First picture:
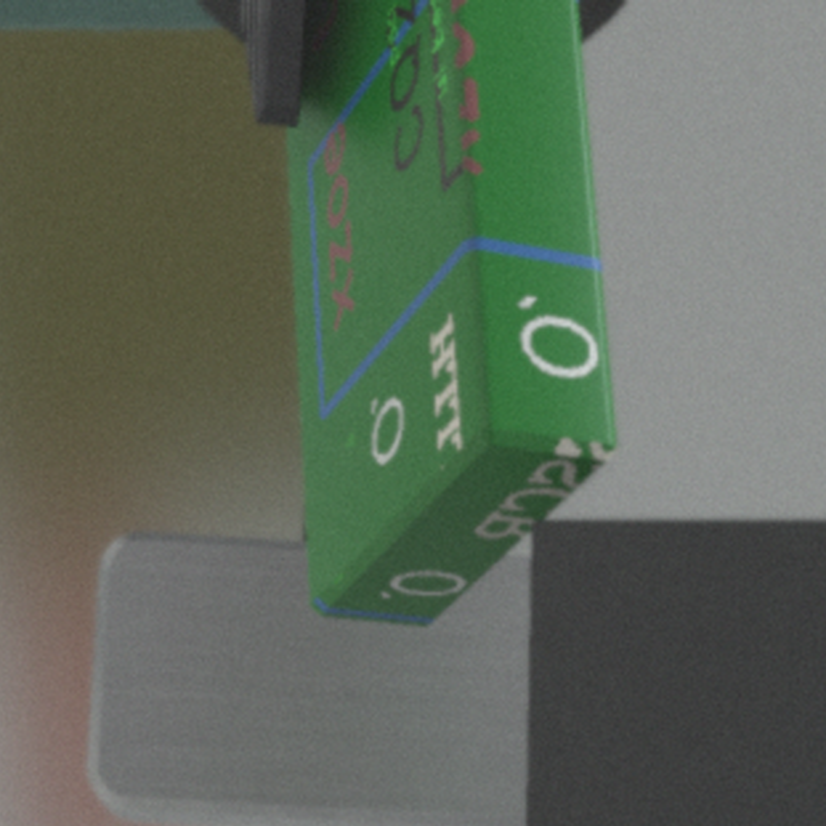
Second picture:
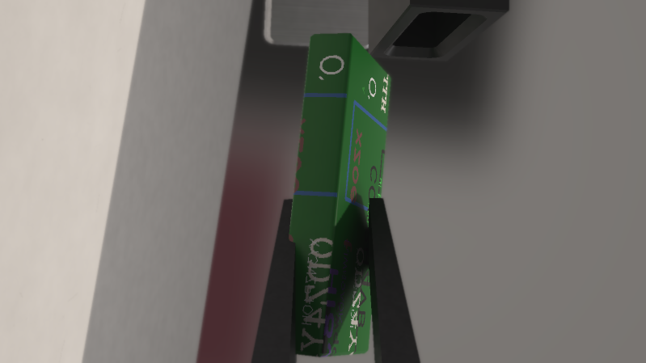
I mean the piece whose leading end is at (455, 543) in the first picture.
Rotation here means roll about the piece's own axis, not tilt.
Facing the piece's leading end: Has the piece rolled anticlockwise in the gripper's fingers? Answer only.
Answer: no
